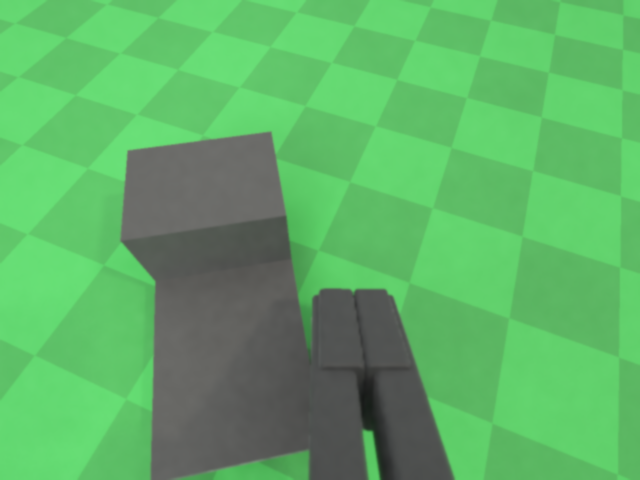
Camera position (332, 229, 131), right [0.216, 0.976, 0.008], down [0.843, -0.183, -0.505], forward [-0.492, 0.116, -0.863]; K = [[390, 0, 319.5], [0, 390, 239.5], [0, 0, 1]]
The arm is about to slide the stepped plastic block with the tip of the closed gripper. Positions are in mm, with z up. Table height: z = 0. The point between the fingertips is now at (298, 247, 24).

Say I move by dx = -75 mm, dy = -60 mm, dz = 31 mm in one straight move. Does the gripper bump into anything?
Yes.

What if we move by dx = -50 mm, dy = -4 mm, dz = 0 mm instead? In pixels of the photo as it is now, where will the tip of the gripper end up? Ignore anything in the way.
(303, 184)
